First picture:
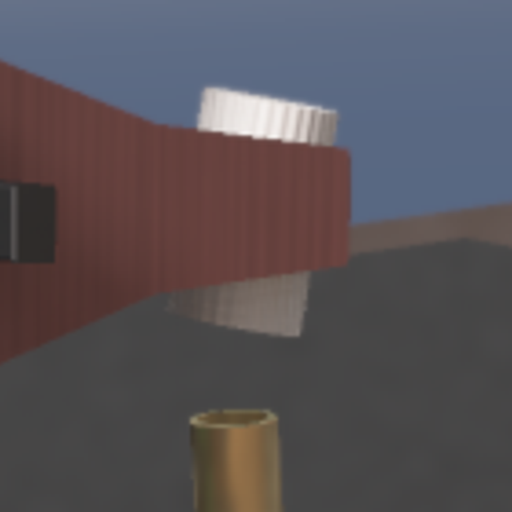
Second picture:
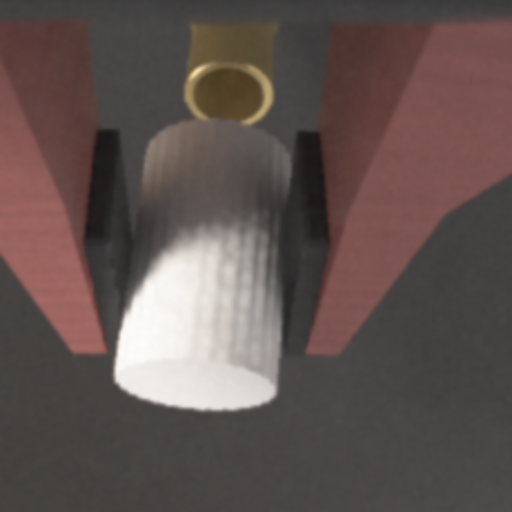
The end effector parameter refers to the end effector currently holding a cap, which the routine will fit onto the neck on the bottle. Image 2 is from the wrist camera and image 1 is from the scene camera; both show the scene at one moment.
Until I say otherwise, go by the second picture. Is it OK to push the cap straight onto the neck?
No. Tilt the cap's tail end 14.1° toward the camera, pivoting on its leading end. Move the cap 0.6 mm right. Then guide it straight on.
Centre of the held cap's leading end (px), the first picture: (233, 322)
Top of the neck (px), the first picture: (233, 417)
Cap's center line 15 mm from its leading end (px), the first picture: (253, 209)
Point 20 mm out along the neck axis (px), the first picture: (225, 267)
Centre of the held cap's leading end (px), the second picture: (218, 160)
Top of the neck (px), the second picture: (228, 96)
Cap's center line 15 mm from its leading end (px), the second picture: (207, 268)
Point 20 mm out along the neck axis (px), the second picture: (221, 199)
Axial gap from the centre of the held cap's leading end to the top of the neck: 12.7 mm
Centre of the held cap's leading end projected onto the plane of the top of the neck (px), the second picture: (223, 98)
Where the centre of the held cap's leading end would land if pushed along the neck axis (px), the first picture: (238, 418)
